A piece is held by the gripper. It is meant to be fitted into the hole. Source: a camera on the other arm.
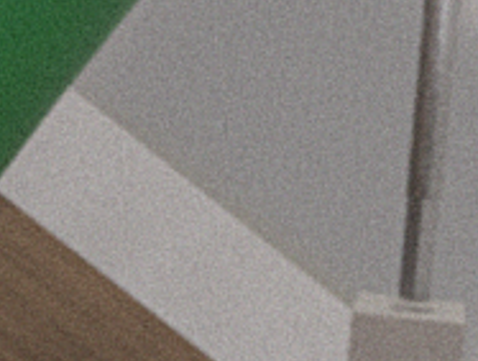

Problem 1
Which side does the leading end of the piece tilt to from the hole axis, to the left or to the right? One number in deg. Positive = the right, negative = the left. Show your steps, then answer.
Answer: Leading end at [414, 298]
20 mm back along its center line: [434, 93]
If it were straight, that would be at [435, 93]
The difference has a component of 1.5 px to the left
At about 10.44 px/mm, that's 1.5 / 10.44 = 0.1 mm
Its rear end leans asin(0.1 / 20) = 0° that way
So: 0
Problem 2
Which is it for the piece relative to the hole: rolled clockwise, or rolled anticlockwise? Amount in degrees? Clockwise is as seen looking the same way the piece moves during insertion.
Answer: Hard to tell from this view: somewhere between 29 degrees clockwise and 4 degrees anticlockwise. I'd look again from closer, or from another side.
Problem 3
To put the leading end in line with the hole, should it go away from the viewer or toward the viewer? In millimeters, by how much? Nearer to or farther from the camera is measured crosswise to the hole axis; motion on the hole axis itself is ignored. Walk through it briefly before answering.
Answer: Leading end at [414, 298], hole at [410, 307]
Gap along the axis ≈ 0.2 mm
Pushed straight in, it lands at [413, 300]
Its miss has a component of 7.7 px away from the viewer
Scale that way ≈ 1.82 px/mm
Offset = 7.7 / 1.82 = 4.2 mm
So: 4.2 mm toward
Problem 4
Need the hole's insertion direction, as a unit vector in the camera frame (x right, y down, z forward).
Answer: [-0.11, 0.98, 0.14]
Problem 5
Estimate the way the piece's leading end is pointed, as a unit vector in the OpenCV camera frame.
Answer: [-0.10, 0.98, 0.16]
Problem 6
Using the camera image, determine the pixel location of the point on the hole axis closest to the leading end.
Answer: [410, 305]
